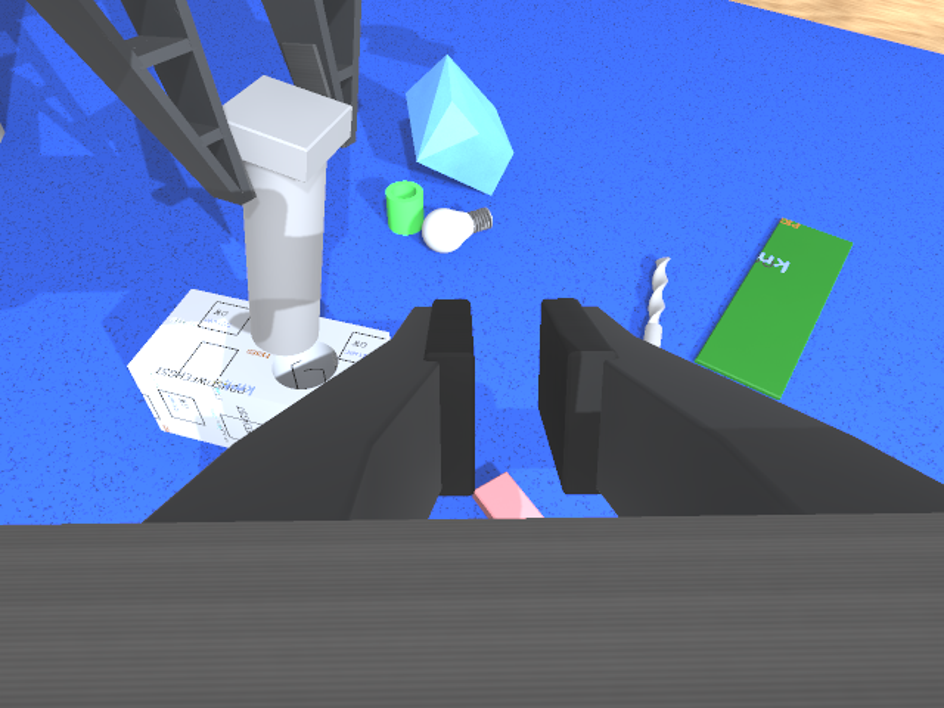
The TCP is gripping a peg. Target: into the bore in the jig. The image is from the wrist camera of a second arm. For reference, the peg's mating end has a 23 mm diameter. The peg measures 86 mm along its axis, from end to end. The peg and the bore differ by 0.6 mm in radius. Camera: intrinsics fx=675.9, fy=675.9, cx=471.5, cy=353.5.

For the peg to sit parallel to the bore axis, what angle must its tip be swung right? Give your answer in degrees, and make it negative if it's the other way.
9
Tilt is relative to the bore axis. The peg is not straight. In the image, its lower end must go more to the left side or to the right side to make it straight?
right
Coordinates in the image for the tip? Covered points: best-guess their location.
(285, 335)
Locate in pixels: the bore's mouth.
(305, 364)
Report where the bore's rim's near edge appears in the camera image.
(311, 388)
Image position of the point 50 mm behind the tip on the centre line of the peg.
(284, 220)
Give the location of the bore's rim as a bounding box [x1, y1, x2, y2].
[272, 340, 338, 389]
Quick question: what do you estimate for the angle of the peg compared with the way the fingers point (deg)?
23°
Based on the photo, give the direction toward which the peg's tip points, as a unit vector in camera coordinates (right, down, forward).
[-0.20, 0.66, 0.72]
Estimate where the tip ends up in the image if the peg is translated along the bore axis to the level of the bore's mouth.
(293, 365)
